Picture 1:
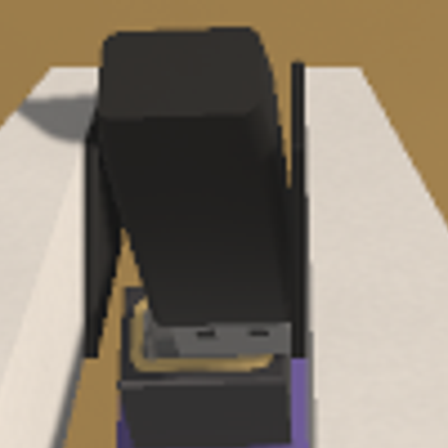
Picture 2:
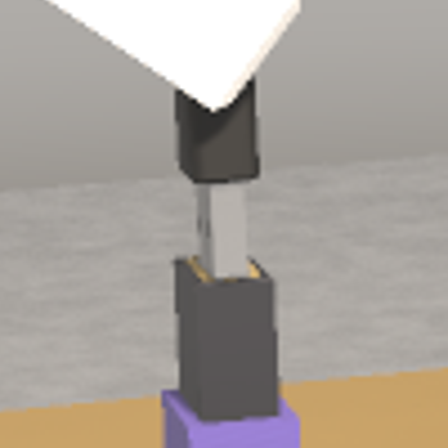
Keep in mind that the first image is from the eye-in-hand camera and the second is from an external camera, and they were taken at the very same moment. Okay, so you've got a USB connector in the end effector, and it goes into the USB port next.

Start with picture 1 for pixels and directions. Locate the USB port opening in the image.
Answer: (203, 332)
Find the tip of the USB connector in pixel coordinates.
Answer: (237, 333)
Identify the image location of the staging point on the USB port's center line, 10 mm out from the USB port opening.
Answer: (196, 289)
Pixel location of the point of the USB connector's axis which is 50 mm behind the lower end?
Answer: (181, 81)
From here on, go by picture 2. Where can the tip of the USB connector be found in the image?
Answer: (224, 270)
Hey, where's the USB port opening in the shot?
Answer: (222, 267)
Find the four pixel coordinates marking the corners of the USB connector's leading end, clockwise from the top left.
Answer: (199, 264), (234, 261), (250, 276), (214, 280)
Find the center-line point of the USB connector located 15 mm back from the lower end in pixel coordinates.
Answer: (217, 151)
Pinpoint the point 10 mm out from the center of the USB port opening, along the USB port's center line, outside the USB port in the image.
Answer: (219, 188)
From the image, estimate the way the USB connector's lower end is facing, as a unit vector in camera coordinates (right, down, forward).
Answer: [0.06, 1.00, 0.02]
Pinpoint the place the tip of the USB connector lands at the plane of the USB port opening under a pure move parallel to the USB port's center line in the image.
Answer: (224, 273)
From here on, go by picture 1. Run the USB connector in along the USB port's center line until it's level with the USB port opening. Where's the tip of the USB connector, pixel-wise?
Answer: (238, 335)
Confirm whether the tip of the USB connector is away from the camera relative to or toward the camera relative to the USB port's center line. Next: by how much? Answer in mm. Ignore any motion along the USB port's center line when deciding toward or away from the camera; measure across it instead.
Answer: toward, 1.0 mm
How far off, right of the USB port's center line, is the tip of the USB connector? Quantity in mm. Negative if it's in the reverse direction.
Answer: +3.5
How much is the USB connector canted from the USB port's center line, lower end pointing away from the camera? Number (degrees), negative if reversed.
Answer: 0
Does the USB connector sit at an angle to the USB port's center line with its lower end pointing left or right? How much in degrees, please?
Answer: right, 2°
